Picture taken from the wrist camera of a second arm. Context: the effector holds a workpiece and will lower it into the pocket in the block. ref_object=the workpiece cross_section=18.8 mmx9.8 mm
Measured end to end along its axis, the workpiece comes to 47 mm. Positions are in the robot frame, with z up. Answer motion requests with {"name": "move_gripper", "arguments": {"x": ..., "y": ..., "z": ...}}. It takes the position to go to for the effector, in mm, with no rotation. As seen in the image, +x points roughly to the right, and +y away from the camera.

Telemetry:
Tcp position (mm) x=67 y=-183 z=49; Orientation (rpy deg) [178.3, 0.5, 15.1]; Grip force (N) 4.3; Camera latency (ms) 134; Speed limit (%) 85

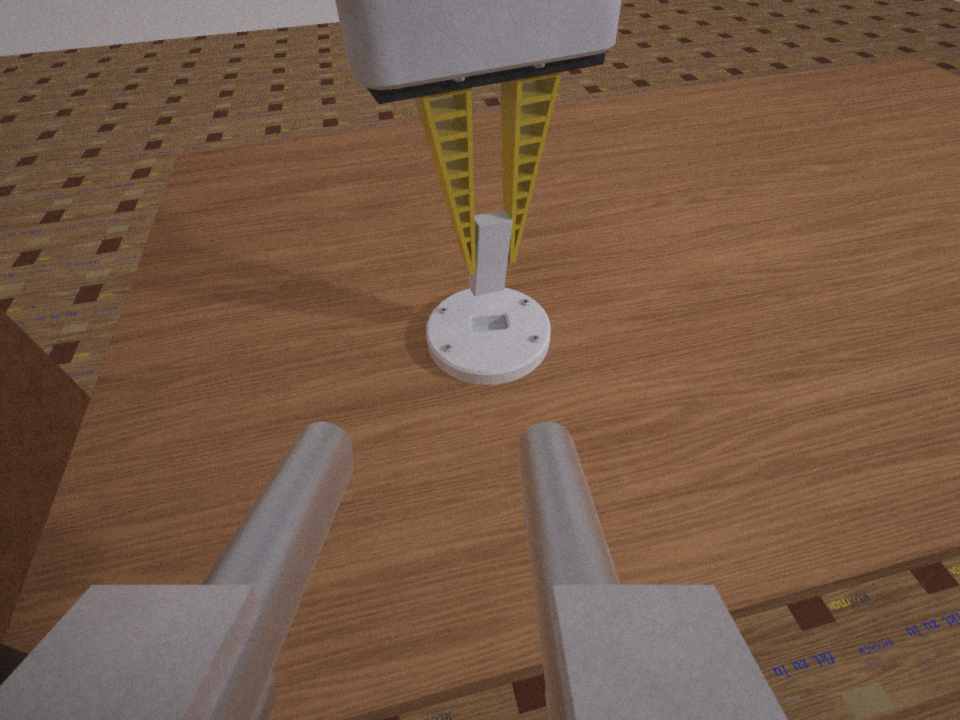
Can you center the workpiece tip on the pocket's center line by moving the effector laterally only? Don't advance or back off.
{"name": "move_gripper", "arguments": {"x": 68, "y": -184, "z": 49}}

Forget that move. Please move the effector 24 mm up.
{"name": "move_gripper", "arguments": {"x": 67, "y": -183, "z": 73}}
